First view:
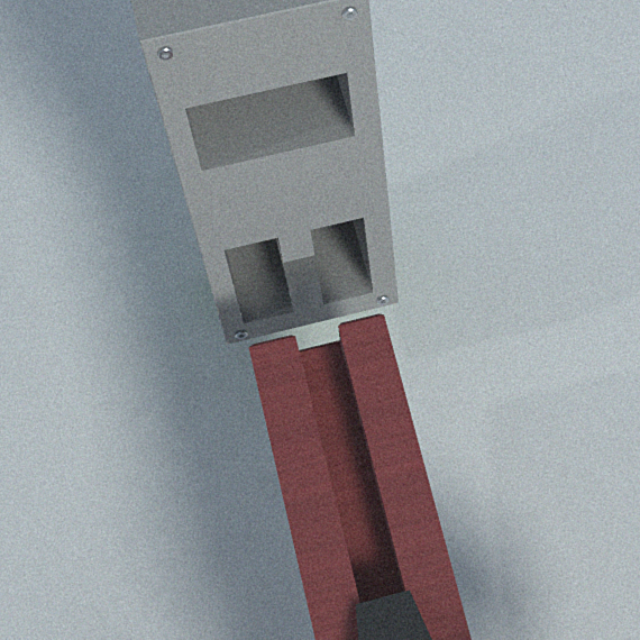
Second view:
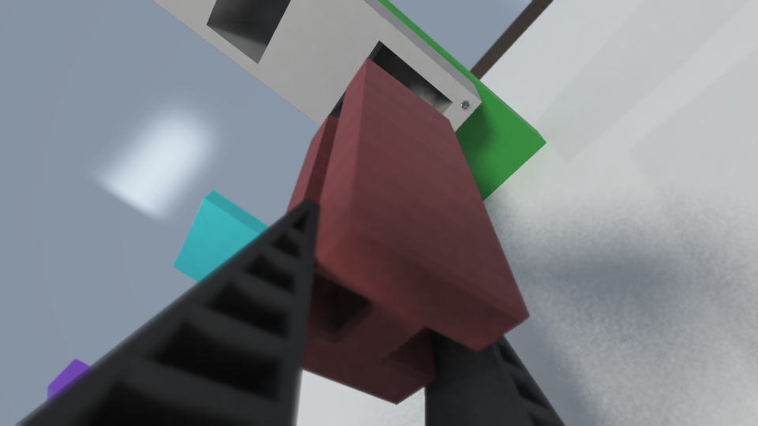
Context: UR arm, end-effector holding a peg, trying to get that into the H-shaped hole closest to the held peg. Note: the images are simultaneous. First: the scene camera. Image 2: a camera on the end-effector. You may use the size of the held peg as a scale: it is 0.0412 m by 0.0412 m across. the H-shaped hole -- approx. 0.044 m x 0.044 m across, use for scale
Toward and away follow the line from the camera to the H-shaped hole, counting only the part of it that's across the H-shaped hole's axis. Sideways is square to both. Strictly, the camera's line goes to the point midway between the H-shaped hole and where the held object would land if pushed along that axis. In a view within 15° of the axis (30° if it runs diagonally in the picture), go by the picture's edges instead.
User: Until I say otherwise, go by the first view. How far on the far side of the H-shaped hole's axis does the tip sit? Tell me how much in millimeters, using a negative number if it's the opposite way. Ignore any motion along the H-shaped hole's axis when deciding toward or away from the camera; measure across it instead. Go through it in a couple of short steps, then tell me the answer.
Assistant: The first view: tip at [319, 351], H-shaped hole at [301, 272]
The second view: tip at [379, 128], H-shaped hole at [388, 109]
Let g be the gap along the axis, d the offset away from the first view's camera, and s the offset to the right in the first view
s ≈ -0.7 mm
In the first view it looks 25.0 mm out along the axis: 0.84 g + 0.55 d = 25.0
In the second view it looks 0.0 mm across the axis (right is positive): 0.99 d + 0.17 s = 0.0
Solving: g = 29.7 mm, d = 0.1 mm
=> 0.1

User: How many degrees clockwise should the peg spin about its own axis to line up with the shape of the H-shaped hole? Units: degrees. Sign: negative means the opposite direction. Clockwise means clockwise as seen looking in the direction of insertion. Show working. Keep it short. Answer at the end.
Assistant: Across its tip, its midline runs from [258, 366] to [380, 336]
Matched to the H-shaped hole, that would run from [258, 366] to [380, 336]
So it's rolled about 0°
=> 0

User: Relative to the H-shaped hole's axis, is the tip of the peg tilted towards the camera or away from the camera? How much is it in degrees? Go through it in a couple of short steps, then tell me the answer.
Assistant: If it were straight, the peg would be seen about 60° from end-on
It's seen about 70° from end-on
Its tail end leans 70 - 60 = 10° away from the camera, so its tip points towards the camera
=> Towards, 10°
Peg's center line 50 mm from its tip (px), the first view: [357, 505]
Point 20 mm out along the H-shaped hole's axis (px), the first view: [315, 324]
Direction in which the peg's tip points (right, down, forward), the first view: [-0.26, -0.88, 0.39]
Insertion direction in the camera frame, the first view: [-0.26, -0.79, 0.55]
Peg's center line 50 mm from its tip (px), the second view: [379, 193]
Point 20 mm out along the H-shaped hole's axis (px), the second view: [382, 120]
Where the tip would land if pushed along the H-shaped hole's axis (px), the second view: [387, 111]
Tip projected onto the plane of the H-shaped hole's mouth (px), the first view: [299, 273]

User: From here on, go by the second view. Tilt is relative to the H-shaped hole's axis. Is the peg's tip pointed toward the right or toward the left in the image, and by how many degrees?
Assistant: Toward the left, 10°
